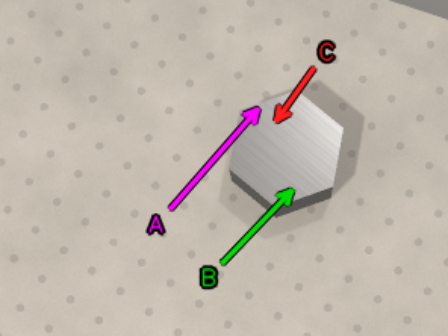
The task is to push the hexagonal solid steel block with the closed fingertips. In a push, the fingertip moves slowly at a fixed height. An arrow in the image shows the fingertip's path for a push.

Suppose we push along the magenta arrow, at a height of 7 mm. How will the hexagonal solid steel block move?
It slides, and turns clockwise by about 25° (seen from above).
